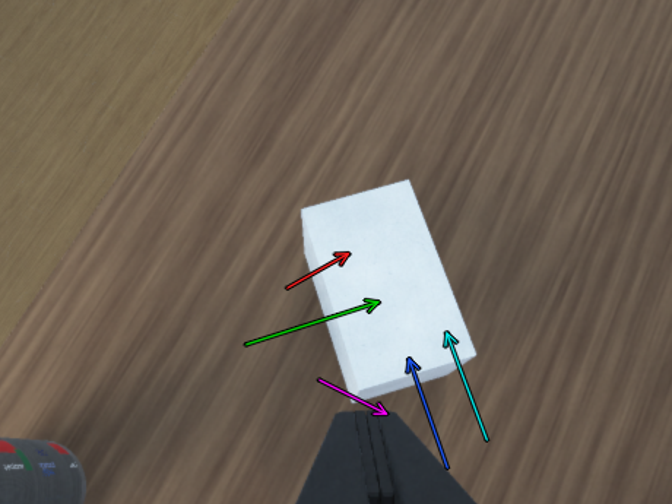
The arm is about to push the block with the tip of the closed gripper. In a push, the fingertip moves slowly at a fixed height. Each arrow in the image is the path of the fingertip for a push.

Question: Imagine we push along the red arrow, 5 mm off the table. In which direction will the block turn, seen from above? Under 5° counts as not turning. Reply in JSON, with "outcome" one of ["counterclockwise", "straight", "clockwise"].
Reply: {"outcome": "clockwise"}

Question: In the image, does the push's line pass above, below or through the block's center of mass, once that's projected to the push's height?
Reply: Above it

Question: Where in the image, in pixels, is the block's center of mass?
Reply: (378, 297)

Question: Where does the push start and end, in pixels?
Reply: From (287, 288) to (348, 253)
